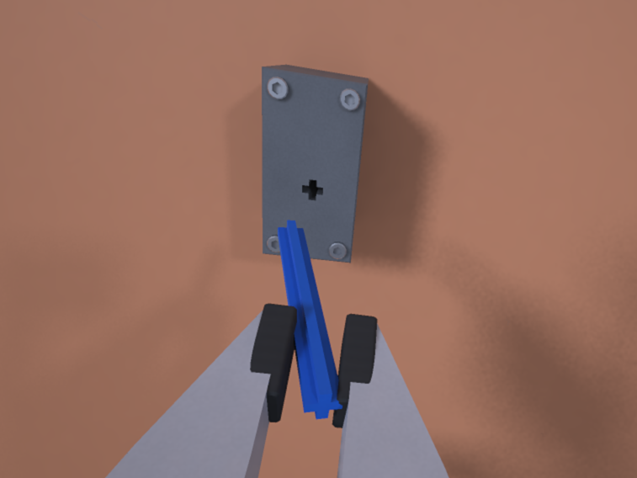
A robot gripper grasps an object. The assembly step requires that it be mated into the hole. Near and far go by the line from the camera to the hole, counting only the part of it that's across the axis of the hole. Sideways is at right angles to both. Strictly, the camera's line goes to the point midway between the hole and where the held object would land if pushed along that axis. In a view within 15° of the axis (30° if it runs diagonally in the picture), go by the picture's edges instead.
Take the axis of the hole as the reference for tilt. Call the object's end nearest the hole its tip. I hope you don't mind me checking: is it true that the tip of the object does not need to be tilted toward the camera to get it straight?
Yes

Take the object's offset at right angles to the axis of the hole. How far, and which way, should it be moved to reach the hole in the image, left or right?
1.0 mm right

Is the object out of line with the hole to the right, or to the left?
left

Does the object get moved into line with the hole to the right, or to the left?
right

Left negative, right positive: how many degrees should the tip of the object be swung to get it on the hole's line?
17°

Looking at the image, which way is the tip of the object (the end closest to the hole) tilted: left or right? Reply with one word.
left

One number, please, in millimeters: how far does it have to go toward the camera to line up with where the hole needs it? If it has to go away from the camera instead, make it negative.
+1.7 mm

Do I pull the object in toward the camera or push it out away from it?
Pull it in toward the camera, 1.7 mm.

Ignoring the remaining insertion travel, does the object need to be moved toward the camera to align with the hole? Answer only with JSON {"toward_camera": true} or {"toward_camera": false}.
{"toward_camera": true}
